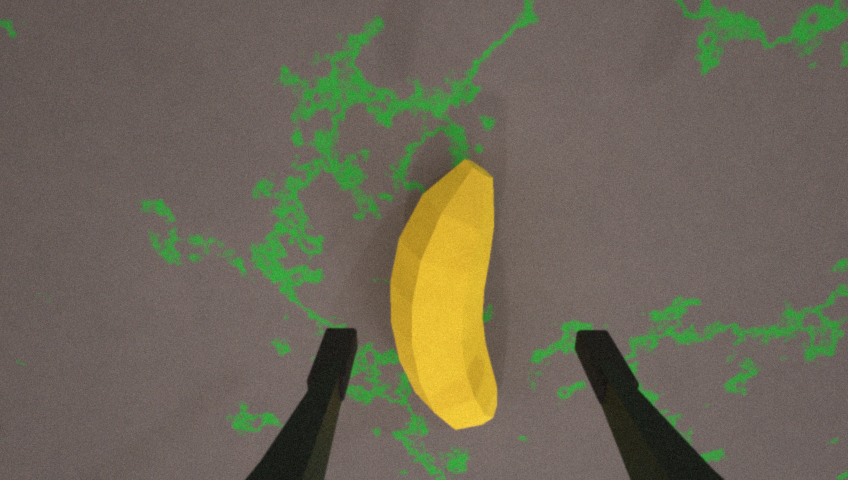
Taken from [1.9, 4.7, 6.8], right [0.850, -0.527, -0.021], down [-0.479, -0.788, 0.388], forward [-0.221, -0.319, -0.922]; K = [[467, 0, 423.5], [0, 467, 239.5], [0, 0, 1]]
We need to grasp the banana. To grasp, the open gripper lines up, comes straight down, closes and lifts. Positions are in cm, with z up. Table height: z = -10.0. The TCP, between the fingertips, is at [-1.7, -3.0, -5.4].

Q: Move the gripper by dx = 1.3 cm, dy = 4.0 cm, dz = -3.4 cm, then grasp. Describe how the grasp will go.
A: It slips out as the fingers close.

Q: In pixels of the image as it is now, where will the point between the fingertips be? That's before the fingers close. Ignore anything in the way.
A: [433, 179]

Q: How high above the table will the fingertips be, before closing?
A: 1.2 cm
